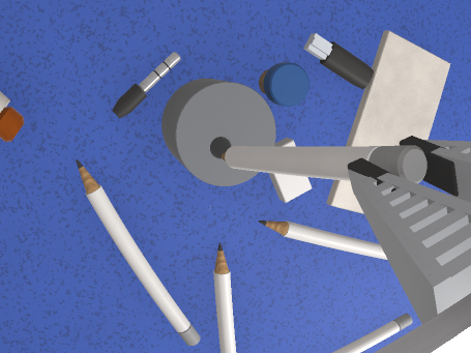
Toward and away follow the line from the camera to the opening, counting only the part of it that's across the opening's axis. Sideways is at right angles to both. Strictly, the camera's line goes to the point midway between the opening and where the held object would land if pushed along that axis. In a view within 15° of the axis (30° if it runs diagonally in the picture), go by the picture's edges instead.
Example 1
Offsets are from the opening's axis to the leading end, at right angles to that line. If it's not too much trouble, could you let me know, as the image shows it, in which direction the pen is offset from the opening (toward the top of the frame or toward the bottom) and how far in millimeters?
Toward the bottom of the frame, 4 mm

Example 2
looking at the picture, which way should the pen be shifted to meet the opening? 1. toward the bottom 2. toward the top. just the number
2

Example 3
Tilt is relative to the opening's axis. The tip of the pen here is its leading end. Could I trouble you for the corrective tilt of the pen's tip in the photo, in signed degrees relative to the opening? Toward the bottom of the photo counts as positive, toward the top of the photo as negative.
-10°

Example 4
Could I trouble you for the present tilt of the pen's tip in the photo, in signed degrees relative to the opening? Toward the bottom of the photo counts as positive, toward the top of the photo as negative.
+10°
